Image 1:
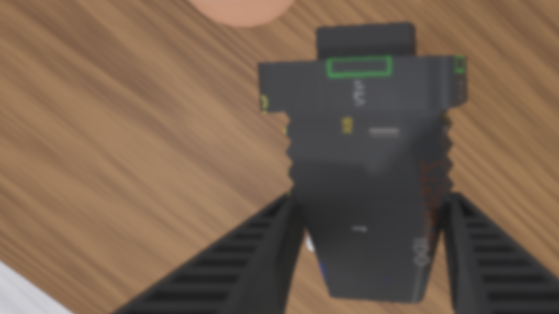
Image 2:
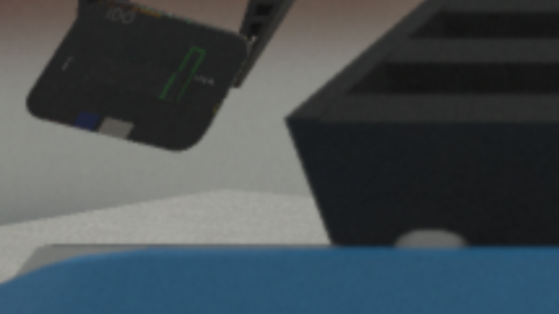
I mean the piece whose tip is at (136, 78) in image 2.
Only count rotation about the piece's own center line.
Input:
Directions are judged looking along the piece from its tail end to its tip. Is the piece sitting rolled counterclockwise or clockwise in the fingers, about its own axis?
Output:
counterclockwise
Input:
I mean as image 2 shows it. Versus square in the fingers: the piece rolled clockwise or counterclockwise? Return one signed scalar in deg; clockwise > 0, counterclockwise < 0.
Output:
+14
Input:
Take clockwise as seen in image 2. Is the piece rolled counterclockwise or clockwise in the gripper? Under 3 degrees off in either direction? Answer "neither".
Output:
clockwise
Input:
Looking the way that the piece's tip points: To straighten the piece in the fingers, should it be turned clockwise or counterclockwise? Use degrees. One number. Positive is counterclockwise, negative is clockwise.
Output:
-14
